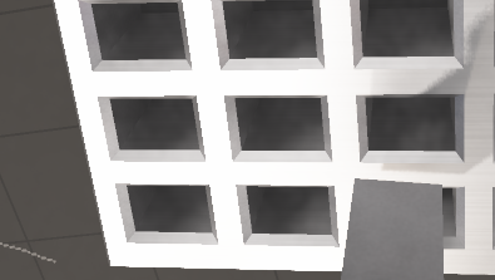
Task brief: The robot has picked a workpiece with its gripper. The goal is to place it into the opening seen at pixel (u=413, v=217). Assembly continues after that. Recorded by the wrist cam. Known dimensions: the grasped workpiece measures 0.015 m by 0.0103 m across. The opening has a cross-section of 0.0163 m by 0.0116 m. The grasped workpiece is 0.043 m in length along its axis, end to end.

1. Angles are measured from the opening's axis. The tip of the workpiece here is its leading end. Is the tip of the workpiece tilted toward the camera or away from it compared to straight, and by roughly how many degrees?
Toward the camera, 5°

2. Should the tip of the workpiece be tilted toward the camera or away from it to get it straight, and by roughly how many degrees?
Away from the camera, 5°

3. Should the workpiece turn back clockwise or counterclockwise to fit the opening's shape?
counterclockwise

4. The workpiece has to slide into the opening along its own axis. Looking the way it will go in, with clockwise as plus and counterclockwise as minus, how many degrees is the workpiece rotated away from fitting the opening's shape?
+3°

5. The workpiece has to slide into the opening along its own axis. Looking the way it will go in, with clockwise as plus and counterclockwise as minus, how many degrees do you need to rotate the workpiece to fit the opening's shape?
-3°

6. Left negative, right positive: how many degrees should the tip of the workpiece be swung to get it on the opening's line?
-2°

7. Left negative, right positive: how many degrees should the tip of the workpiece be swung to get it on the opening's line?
-2°

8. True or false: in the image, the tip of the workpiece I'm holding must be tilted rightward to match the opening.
False

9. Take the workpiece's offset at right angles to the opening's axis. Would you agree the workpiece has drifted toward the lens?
Yes

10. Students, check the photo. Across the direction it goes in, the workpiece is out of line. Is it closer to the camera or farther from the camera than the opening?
Closer

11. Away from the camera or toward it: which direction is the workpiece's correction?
Away from the camera.

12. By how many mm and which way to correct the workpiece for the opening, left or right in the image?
3.0 mm right

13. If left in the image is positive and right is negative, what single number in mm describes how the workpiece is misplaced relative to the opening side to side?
+3.0 mm

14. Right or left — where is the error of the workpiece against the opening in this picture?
Left
